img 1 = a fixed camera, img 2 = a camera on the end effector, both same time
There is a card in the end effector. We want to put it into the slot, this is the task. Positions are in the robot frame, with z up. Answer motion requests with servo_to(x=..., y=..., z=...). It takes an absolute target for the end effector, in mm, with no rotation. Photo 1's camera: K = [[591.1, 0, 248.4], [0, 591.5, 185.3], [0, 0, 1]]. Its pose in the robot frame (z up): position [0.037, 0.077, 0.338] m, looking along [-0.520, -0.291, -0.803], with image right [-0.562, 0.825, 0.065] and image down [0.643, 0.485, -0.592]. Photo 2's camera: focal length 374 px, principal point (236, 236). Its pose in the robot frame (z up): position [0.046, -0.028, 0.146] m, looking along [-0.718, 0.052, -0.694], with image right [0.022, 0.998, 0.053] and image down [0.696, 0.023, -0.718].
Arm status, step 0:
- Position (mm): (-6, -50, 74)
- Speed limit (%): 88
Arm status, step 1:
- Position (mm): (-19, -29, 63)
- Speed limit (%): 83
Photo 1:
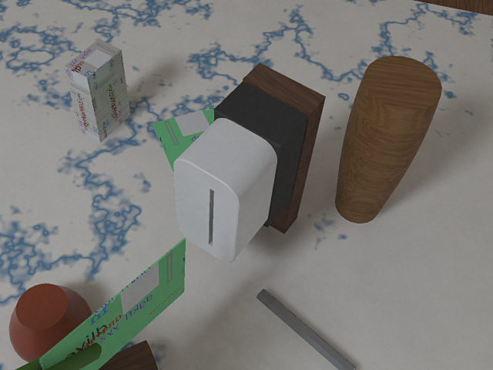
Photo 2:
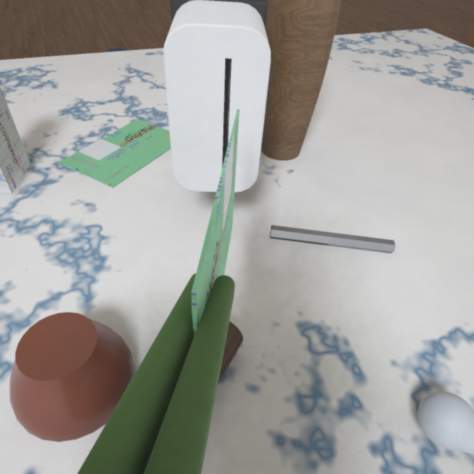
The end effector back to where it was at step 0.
servo_to(x=-6, y=-50, z=74)
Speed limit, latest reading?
83%
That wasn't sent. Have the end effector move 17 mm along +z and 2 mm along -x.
servo_to(x=-21, y=-29, z=80)
